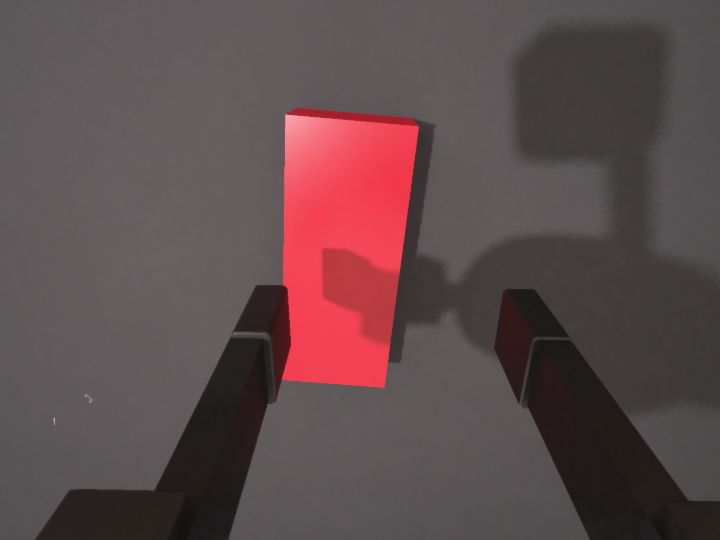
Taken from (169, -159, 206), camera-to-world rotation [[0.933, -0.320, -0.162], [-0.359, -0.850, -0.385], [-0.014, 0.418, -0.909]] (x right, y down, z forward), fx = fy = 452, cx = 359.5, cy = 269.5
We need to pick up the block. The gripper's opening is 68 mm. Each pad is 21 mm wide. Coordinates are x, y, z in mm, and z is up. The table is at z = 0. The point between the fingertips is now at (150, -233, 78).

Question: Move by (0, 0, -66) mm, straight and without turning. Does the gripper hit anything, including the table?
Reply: Yes

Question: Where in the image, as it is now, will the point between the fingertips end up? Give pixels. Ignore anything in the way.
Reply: (385, 244)

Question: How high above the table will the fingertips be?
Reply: 12 mm

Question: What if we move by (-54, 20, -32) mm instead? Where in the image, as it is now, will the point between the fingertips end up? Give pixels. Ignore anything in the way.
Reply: (243, 278)

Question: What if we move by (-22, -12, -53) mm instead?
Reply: (350, 293)
